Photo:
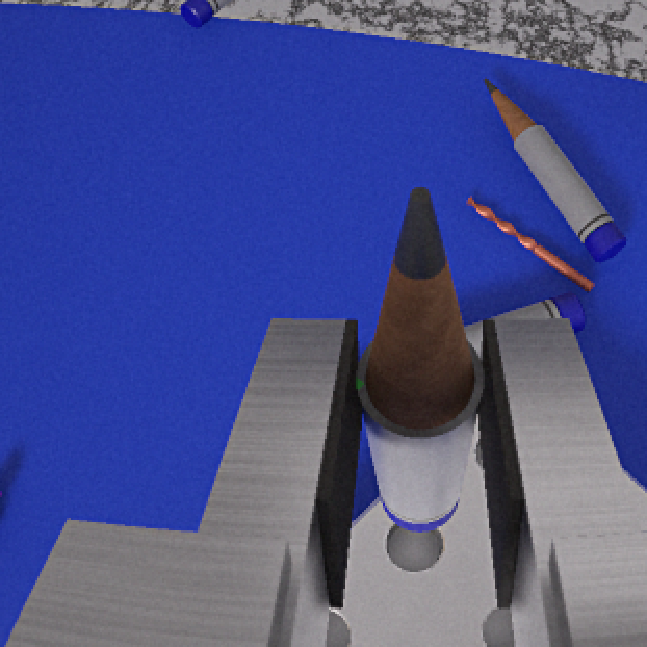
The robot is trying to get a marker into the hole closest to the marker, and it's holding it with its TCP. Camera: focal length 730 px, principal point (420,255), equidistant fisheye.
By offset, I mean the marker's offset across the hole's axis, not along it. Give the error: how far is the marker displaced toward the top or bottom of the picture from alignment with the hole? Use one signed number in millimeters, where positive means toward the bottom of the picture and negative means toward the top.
-4.0 mm
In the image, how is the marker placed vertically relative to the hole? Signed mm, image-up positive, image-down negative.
+4.0 mm
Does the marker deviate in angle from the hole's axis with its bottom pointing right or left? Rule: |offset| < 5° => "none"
none
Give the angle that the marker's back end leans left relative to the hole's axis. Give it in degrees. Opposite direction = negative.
1
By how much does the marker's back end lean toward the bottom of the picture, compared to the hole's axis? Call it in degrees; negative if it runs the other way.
-5
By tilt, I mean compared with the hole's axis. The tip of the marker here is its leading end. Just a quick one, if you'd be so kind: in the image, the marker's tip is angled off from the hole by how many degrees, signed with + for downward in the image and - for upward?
+5°
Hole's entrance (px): (414,543)
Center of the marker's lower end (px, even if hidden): (420,495)
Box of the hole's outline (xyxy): [385, 516, 443, 571]
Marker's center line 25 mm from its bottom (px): (420,465)
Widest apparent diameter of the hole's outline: 57 px
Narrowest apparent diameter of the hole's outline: 55 px
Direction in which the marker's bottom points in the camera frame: [0.00, 0.53, 0.85]
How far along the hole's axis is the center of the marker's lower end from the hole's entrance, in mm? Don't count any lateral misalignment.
Can't tell exactly from nearly end-on: probably 75 to 101 mm. A look from the side would settle it.
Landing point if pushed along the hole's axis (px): (415,532)
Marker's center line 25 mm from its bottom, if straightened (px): (422,476)
